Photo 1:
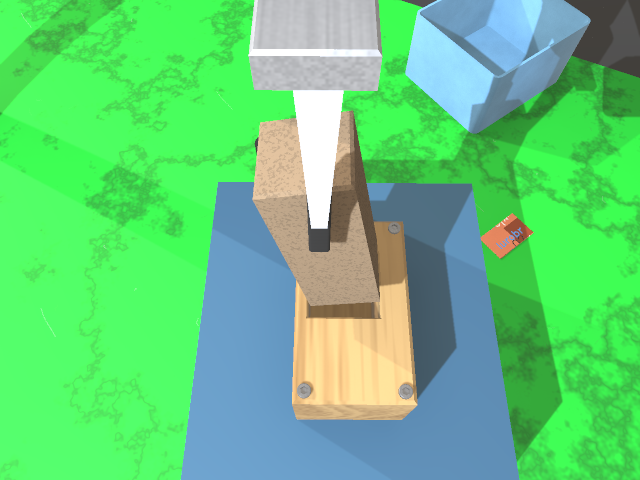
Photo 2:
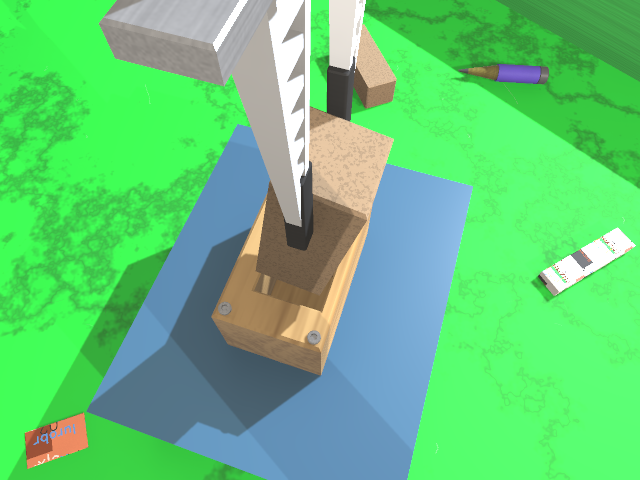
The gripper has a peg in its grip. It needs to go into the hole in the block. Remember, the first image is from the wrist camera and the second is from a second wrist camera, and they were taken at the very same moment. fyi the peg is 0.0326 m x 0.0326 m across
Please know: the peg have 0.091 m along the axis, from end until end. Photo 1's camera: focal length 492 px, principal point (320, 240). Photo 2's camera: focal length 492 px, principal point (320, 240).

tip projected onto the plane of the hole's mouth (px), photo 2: (299, 267)
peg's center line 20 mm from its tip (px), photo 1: (338, 253)
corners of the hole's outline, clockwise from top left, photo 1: (309, 251), (377, 252), (380, 317), (308, 316)
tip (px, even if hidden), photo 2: (298, 254)
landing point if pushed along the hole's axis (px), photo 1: (343, 285)
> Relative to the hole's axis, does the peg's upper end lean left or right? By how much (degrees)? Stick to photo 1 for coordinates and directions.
11° left
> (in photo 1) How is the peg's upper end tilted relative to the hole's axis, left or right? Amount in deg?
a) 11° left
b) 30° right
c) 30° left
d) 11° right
a
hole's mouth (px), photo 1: (343, 283)
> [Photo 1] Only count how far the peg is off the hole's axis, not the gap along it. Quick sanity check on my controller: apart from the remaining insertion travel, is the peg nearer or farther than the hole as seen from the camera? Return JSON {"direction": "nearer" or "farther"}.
{"direction": "nearer"}
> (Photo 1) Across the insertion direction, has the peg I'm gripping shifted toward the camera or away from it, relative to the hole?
It has shifted toward the camera.
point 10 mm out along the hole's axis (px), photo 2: (298, 261)
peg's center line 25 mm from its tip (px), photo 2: (306, 235)
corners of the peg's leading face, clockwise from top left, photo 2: (280, 217), (336, 239), (317, 293), (258, 270)
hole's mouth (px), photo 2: (298, 269)
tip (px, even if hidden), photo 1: (344, 273)
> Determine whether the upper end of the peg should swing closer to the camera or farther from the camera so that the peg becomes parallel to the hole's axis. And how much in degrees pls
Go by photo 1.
1° closer
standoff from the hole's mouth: 15 mm
